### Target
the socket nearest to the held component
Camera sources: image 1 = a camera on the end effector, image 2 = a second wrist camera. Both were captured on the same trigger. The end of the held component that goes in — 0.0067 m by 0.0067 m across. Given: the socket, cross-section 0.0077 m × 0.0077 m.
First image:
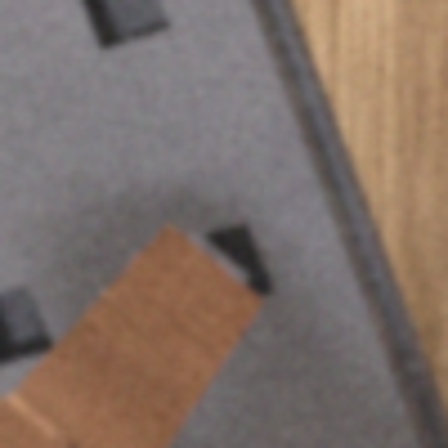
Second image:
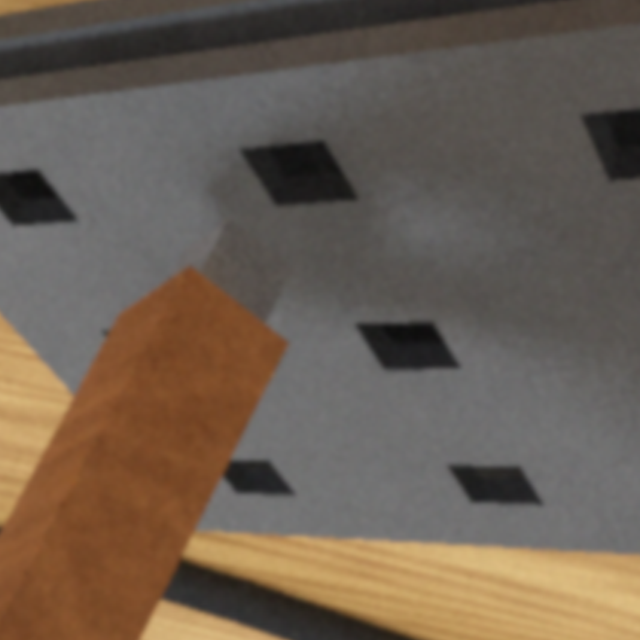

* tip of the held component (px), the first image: (200, 278)
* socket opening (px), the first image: (226, 267)
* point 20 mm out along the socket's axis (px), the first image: (155, 347)
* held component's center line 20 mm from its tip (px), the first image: (147, 345)
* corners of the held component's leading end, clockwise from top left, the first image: (194, 229), (250, 276), (206, 327), (151, 280)
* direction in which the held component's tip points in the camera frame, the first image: [0.31, -0.30, 0.90]
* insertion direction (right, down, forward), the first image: [0.41, -0.38, 0.83]
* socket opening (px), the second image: (299, 174)
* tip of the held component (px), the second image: (238, 257)
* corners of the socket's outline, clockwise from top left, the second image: (238, 148), (323, 140), (360, 200), (276, 206)
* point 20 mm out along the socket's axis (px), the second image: (225, 384)
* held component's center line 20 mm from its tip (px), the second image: (136, 452)
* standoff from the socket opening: 8.8 mm
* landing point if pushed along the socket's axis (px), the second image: (271, 166)
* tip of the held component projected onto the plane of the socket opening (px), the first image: (230, 245)
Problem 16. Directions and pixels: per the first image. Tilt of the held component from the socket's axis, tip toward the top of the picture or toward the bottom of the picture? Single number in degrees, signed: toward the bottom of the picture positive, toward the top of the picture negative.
+6
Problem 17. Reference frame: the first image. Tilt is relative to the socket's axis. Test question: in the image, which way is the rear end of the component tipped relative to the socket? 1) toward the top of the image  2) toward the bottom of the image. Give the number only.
1
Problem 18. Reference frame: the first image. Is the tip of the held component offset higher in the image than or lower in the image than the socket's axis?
higher
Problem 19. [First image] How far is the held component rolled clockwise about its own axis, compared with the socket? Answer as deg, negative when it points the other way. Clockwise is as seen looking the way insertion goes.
-31
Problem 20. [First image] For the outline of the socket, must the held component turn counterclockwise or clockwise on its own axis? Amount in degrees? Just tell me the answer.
31° clockwise
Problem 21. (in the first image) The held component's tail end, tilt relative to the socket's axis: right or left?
right
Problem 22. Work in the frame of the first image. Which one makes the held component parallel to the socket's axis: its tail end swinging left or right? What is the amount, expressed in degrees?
6° left
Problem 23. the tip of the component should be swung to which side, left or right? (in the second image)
left
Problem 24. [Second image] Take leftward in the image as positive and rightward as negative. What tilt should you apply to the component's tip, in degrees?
7°
